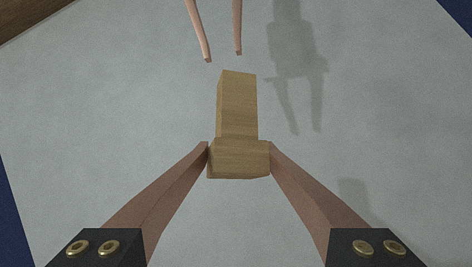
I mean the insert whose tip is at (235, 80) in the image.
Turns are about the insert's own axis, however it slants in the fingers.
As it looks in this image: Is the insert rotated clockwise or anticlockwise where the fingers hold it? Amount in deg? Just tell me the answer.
clockwise, 14°
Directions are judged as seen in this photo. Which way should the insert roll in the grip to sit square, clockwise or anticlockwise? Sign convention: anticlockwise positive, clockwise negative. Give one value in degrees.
14
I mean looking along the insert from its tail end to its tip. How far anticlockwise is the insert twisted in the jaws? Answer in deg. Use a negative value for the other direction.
-14
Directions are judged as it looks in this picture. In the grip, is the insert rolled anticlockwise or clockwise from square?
clockwise
